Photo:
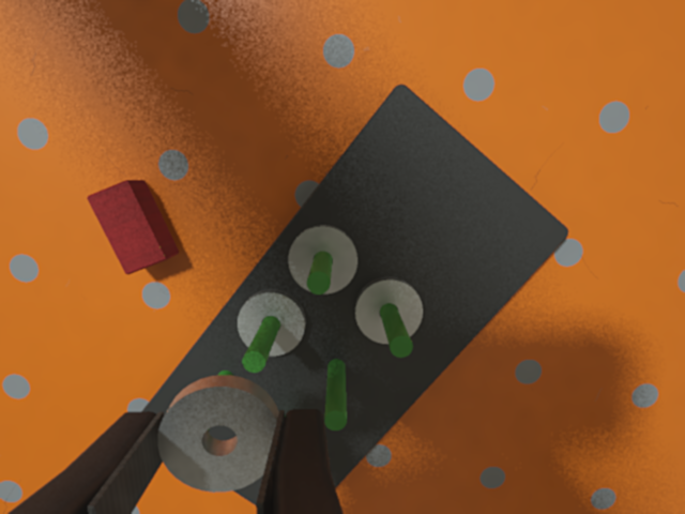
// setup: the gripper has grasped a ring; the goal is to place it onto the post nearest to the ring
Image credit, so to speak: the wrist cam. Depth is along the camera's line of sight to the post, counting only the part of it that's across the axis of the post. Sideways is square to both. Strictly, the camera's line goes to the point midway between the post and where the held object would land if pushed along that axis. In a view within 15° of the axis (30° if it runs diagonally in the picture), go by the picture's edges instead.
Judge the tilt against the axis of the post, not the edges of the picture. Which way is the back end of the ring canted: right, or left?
It's canted right.

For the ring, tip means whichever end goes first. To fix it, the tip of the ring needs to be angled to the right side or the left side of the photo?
It needs to be angled to the right side.
